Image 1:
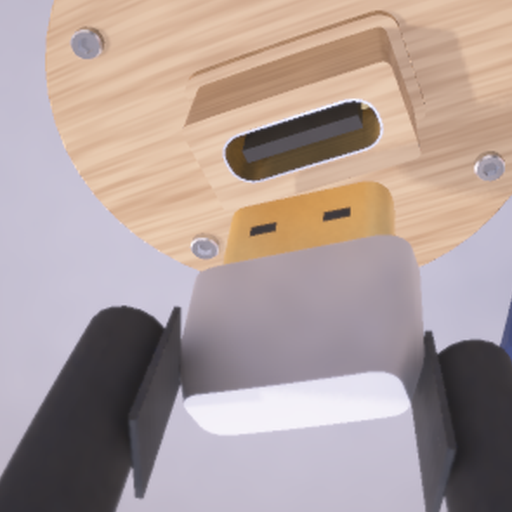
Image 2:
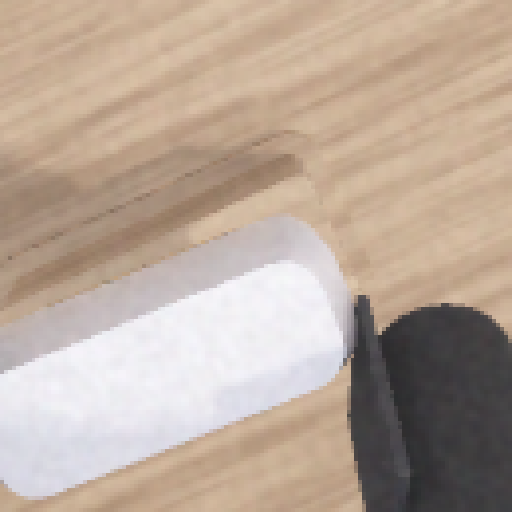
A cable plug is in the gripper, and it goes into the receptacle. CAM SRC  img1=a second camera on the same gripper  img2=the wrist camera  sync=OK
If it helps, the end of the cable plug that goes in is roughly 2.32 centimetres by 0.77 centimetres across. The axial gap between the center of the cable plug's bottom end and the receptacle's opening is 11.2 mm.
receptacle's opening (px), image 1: (301, 142)
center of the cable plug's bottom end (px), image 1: (311, 213)
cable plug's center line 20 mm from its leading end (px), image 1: (301, 326)
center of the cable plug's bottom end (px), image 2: (160, 305)
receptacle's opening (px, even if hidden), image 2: (186, 322)
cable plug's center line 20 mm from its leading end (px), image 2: (159, 349)
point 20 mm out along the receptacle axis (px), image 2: (185, 386)
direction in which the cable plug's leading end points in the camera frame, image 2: [0.00, -0.14, 0.99]
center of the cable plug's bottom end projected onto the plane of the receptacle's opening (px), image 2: (162, 275)
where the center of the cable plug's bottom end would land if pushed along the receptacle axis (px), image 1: (314, 168)

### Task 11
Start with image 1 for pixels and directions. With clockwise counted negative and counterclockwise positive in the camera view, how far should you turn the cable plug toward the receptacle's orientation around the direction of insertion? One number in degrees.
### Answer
+3°

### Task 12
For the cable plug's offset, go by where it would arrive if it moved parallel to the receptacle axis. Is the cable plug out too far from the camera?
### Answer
Yes

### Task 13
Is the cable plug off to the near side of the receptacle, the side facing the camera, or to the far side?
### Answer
far

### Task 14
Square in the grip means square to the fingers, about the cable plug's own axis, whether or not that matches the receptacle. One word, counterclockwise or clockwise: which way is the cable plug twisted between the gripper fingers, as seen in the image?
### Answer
counterclockwise

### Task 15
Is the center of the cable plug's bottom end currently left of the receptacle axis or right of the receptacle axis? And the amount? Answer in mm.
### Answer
2 mm right

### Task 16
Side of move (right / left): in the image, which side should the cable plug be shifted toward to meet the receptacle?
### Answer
Left

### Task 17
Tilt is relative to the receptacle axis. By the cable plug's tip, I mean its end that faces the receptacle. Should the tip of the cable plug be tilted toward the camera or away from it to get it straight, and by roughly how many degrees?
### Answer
Away from the camera, 5°
